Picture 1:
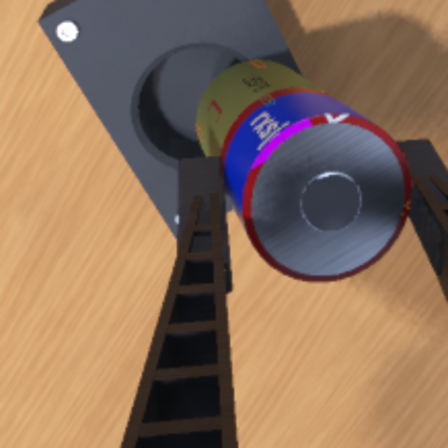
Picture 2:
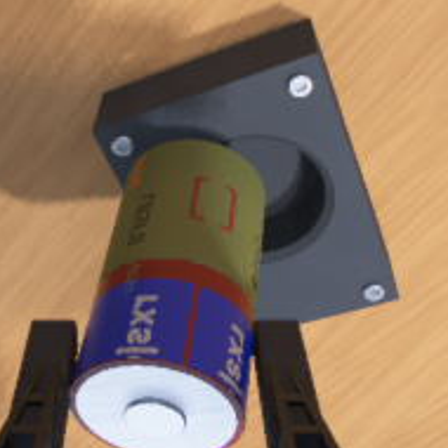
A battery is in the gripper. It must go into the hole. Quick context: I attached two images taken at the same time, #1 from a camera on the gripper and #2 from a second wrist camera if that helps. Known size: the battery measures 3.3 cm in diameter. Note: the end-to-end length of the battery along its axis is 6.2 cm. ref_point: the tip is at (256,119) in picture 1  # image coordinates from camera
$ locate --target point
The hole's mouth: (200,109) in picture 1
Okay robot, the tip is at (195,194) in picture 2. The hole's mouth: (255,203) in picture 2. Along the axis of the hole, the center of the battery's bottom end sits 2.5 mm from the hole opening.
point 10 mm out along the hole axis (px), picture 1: (204,123)
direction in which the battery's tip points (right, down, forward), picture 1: [-0.18, -0.17, 0.97]
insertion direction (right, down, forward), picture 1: [-0.12, -0.31, 0.94]
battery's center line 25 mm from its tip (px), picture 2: (181,271)
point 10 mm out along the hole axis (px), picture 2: (256,227)
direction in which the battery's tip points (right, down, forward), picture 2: [0.15, -0.70, 0.70]
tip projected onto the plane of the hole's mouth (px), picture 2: (195,188)
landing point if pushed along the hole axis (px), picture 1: (254,116)
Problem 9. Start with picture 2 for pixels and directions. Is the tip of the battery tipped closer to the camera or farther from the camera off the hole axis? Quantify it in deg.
7.7° closer
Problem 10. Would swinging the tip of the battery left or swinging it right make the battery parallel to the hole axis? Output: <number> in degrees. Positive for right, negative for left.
-4.6
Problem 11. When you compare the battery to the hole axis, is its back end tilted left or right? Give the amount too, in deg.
4.6° left
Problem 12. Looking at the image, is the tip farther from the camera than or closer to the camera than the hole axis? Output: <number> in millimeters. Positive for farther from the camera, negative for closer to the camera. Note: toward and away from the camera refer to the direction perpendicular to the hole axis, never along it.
-4.2
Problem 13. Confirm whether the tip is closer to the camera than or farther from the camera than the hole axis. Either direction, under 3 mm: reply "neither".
closer
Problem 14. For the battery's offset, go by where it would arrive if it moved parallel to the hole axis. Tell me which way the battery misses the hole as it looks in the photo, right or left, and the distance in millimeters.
Left, 14.4 millimeters
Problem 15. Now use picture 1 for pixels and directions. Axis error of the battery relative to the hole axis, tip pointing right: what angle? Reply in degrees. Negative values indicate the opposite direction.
-6.0
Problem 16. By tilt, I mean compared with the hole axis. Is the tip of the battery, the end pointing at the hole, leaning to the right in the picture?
No
